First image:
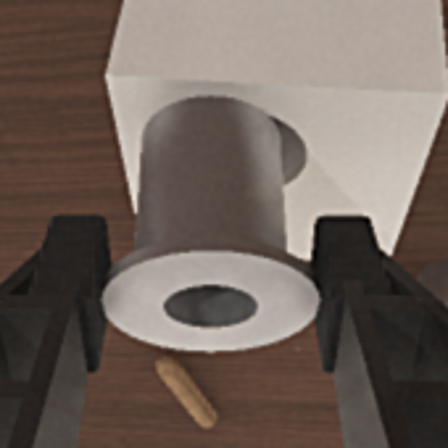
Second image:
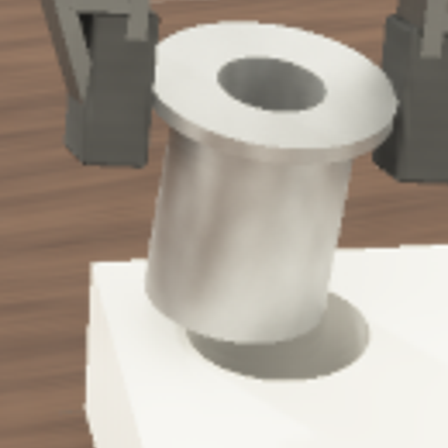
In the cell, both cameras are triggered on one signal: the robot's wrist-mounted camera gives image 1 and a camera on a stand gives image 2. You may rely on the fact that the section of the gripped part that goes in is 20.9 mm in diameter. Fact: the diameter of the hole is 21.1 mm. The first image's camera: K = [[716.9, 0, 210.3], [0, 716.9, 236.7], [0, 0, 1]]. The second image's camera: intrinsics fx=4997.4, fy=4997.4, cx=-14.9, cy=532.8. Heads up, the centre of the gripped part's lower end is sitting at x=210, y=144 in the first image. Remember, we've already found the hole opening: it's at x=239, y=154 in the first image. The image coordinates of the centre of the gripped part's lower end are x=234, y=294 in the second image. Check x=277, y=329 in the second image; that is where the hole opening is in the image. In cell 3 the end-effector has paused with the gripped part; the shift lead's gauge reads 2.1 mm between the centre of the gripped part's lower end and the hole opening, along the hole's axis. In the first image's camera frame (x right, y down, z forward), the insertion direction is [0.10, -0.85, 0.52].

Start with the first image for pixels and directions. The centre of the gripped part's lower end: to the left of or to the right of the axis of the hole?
left

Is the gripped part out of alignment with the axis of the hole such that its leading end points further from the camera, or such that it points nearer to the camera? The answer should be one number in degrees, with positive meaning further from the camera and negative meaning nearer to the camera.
1

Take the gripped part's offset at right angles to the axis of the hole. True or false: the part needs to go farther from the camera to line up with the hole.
True

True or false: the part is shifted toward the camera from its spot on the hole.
True

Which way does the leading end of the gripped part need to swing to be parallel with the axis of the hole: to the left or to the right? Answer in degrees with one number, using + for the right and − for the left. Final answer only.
6

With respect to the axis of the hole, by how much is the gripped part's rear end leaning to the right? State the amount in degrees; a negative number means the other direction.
6

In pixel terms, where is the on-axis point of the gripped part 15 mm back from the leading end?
x=210, y=227

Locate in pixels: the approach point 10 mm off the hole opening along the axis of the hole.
x=234, y=207

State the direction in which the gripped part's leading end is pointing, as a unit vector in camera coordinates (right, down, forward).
[0.00, -0.84, 0.54]

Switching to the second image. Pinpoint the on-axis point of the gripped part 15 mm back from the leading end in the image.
x=254, y=180

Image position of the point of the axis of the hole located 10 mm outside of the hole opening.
x=282, y=255

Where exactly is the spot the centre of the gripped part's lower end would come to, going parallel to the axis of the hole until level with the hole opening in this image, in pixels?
x=233, y=309

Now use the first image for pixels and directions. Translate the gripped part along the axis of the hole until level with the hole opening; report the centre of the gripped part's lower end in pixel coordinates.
x=212, y=133

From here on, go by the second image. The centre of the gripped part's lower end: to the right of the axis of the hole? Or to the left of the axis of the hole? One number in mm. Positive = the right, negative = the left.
-5.2
